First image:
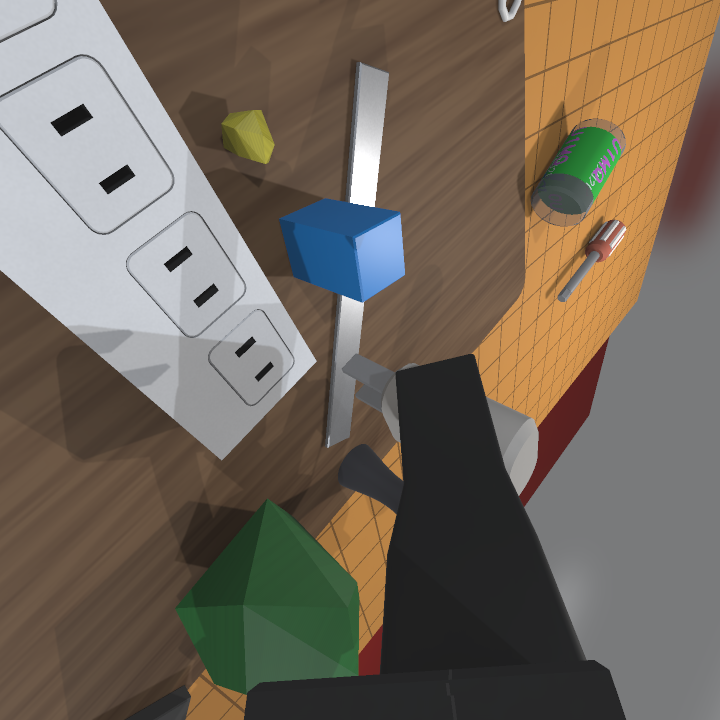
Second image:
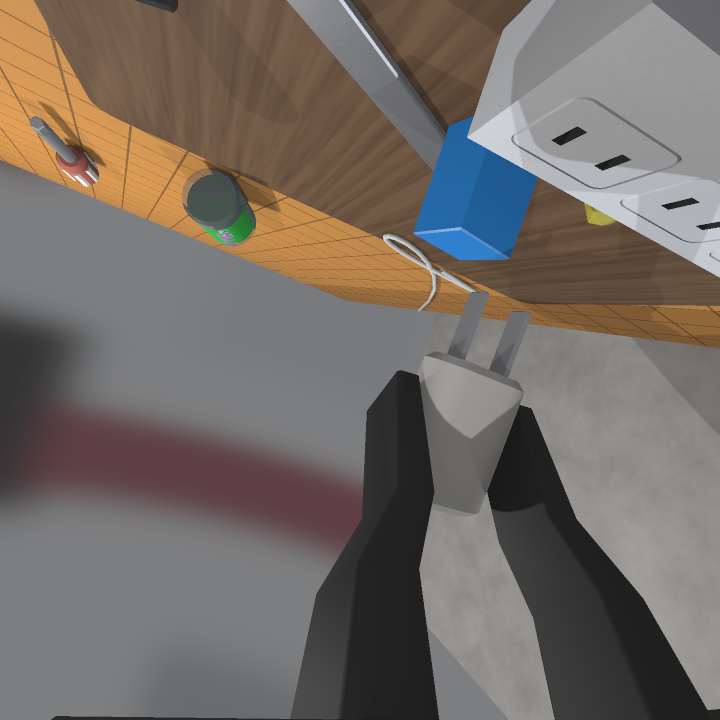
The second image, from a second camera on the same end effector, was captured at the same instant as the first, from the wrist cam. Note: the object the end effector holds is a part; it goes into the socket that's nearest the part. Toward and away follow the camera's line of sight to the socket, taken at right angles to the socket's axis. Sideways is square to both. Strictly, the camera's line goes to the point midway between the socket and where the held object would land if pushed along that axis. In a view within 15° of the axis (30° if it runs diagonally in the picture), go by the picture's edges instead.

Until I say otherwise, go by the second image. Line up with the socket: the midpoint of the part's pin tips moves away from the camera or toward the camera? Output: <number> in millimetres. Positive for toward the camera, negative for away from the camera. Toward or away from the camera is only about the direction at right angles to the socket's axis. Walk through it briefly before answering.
The second image: tip at (501, 302), socket at (590, 149)
The first image: tip at (355, 375), socket at (255, 359)
Let g be the gap along the axis, d the offset away from the second image's camera, and s the offset to the right in the second image
s ≈ -7.8 mm
In the second image it looks 34.5 mm out along the axis: 0.87 g + 0.5 d + 0.02 s = 34.5
In the first image it looks -11.1 mm across the axis (down is positive): -0.95 d + 0.32 s = -11.1
Solving: g = 34.6 mm, d = 9.1 mm
Final answer: 9.1
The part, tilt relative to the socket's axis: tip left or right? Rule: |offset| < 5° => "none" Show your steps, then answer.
Tip at (501, 302)
30 mm back along its center line: (457, 417)
If it were straight, that would be at (461, 419)
The difference has a component of 3.9 px left
At about 4.25 px/mm, that's 3.9 / 4.25 = 0.9 mm
Its back end leans asin(0.9 / 30) = 2° that way, so its tip points right
Final answer: none
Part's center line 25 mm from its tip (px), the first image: (426, 414)
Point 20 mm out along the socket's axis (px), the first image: (293, 383)
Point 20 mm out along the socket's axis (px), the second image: (560, 238)
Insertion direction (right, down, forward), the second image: [0.32, -0.95, -0.01]
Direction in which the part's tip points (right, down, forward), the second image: [0.35, -0.94, -0.01]
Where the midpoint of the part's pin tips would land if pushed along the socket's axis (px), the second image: (547, 165)
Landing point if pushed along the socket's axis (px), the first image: (282, 337)
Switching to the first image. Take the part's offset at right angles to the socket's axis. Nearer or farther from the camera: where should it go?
nearer
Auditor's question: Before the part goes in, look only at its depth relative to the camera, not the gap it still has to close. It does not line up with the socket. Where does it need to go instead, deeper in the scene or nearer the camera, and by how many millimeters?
Nearer the camera, 5.1 mm
